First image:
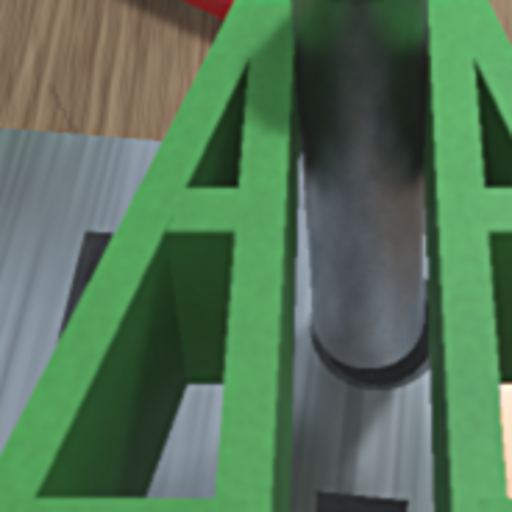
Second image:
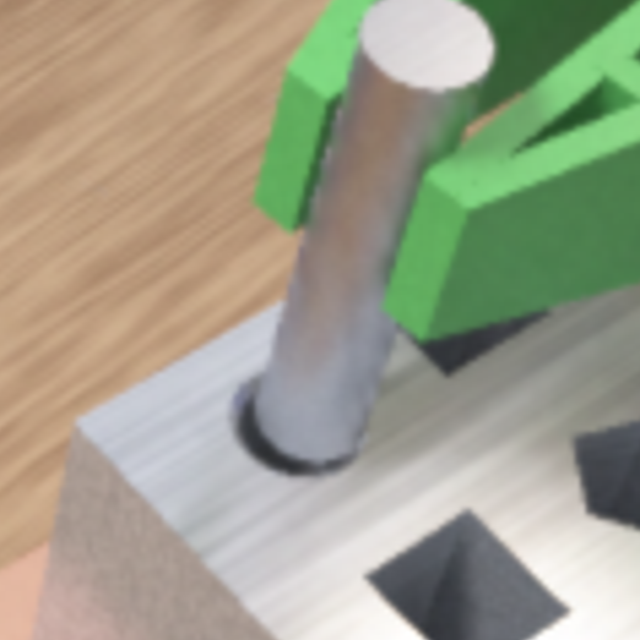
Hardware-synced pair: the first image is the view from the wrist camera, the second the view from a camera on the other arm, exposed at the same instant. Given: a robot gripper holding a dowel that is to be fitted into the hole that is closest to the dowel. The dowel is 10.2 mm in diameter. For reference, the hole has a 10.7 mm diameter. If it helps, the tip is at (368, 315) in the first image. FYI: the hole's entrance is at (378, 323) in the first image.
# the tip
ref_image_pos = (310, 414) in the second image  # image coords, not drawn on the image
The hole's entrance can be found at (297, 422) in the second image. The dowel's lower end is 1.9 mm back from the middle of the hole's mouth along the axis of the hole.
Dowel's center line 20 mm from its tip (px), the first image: (364, 188)
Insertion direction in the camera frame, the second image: [-0.05, 0.65, 0.75]

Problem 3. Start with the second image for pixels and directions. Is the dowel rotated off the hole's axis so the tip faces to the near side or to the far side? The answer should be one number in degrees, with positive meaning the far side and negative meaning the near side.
+2
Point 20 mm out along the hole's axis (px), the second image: (339, 284)
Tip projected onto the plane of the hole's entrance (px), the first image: (368, 326)
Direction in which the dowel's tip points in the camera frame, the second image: [-0.04, 0.63, 0.78]

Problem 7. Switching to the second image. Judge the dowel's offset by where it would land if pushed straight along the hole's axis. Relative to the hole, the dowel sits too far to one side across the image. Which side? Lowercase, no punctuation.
right

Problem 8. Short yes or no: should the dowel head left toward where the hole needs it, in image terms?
Yes
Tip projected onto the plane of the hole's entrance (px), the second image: (306, 427)
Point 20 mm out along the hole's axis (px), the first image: (379, 204)

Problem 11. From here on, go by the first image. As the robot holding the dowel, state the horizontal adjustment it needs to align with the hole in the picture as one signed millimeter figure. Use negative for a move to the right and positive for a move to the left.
-0.9 mm
